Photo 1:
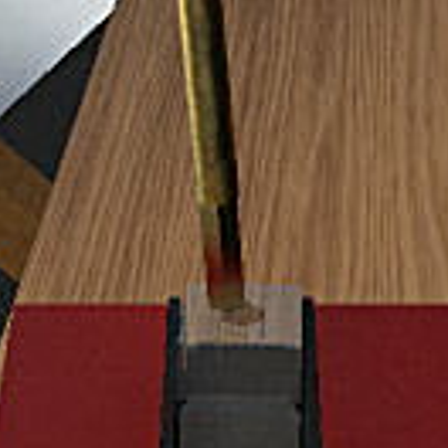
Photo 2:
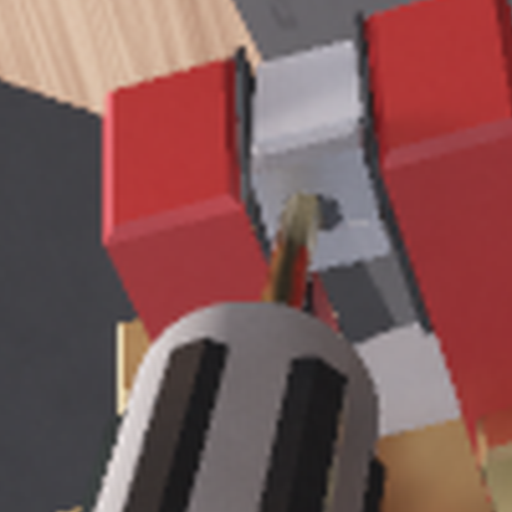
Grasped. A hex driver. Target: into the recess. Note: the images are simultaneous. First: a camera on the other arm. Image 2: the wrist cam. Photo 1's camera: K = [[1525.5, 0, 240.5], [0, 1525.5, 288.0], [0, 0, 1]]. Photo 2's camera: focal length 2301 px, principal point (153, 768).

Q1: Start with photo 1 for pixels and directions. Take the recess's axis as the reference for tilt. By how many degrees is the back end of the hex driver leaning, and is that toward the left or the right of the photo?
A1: 5.1°, toward the left.
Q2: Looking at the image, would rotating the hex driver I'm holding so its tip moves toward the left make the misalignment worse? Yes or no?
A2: No
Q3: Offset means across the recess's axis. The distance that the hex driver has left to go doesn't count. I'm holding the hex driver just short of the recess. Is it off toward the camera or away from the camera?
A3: It's off away from the camera.
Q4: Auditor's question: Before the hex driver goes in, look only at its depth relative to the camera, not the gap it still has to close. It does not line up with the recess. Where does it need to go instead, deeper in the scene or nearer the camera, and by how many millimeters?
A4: Nearer the camera, 1 mm
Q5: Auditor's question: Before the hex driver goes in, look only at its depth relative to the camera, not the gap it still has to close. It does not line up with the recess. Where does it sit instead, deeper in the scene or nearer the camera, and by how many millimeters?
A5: Deeper in the scene, 1 mm
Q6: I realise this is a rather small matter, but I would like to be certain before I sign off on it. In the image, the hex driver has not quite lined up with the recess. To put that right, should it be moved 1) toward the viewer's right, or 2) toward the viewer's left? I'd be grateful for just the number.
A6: 1
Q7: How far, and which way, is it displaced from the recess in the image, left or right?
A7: 1 mm left
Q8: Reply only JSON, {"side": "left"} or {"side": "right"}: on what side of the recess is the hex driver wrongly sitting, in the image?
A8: {"side": "left"}
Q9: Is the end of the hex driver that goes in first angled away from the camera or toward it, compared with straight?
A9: toward
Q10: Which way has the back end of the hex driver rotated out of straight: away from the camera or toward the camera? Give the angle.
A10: Away from the camera, 3.0°
